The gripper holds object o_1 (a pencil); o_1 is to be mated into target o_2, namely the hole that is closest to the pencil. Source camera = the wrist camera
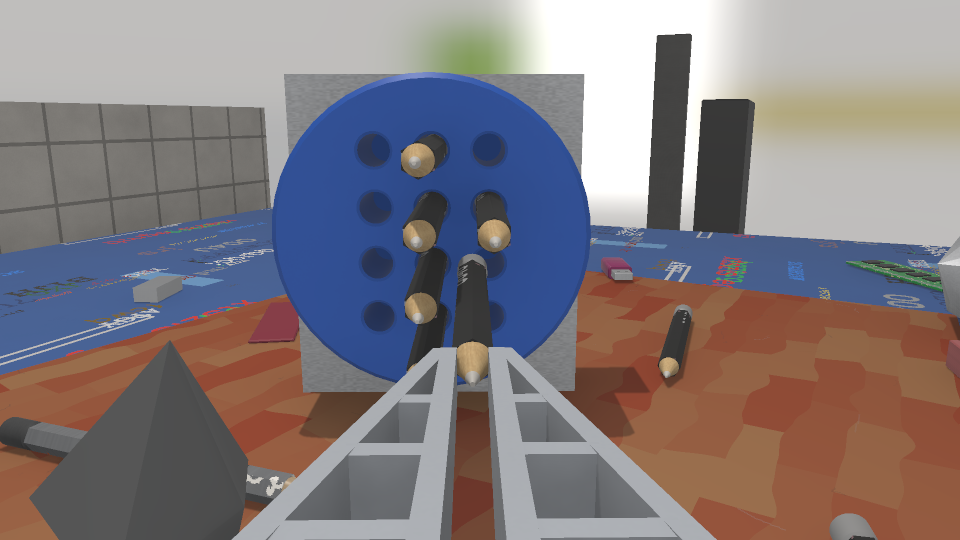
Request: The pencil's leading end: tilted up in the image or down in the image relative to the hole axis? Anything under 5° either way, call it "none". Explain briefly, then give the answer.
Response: Leading end at [472, 267]
50 mm back along its center line: [472, 310]
If it were straight, that would be at [472, 310]
The difference has a component of 0.0 px down in the image
At about 3.89 px/mm, that's 0.0 / 3.89 = 0.0 mm
Its back end leans asin(0.0 / 50) = 0° that way
So: none

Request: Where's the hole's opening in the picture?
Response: [488, 263]

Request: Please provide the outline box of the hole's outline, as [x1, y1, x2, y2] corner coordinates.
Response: [473, 248, 504, 278]

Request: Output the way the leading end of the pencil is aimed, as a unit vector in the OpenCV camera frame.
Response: [-0.01, -0.22, 0.98]

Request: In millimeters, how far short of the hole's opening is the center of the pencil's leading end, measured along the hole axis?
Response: Can't tell exactly when looking along the axis: roughly 0 to 15 mm. A look from the side would settle it.

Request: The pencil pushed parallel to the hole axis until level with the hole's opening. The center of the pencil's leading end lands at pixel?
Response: [472, 263]
